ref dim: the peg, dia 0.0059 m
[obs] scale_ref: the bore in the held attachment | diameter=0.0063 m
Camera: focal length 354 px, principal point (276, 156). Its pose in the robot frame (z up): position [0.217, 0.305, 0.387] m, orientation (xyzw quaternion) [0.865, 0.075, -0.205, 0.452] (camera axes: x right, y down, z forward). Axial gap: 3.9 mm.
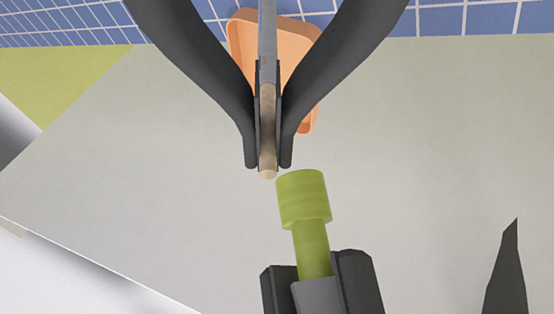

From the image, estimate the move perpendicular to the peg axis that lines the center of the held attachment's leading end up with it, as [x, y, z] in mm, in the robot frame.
[-8.9, -3.1, 4.3]

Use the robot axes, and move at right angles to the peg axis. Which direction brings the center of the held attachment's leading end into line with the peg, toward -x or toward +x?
-x

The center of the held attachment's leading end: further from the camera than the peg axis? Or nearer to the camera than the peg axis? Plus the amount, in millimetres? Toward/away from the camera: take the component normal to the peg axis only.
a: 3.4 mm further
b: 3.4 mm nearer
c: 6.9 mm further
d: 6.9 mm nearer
b

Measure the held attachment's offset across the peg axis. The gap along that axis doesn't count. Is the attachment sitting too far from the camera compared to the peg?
No

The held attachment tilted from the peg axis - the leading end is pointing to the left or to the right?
Left

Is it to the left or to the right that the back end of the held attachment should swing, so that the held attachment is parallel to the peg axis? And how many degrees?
7° left

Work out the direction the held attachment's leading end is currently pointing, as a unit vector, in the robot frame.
[-0.53, 0.22, -0.82]

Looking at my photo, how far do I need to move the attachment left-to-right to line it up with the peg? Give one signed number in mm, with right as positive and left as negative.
-9.8 mm

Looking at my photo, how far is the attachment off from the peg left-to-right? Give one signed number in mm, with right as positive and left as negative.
+9.8 mm

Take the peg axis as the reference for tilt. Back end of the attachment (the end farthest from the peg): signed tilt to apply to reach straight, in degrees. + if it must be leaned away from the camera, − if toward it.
-12°

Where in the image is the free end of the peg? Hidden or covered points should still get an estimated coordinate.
(268, 174)

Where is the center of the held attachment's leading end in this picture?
(298, 178)

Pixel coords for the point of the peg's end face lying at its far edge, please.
(268, 179)

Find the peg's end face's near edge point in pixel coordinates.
(267, 169)

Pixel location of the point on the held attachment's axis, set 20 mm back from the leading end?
(310, 242)

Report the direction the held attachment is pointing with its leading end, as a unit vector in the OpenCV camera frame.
[-0.15, -0.91, 0.39]

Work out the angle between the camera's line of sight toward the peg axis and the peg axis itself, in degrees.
57

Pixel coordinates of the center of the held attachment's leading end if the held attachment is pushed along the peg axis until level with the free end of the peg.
(298, 168)

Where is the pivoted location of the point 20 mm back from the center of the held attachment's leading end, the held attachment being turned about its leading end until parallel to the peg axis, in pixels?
(302, 239)
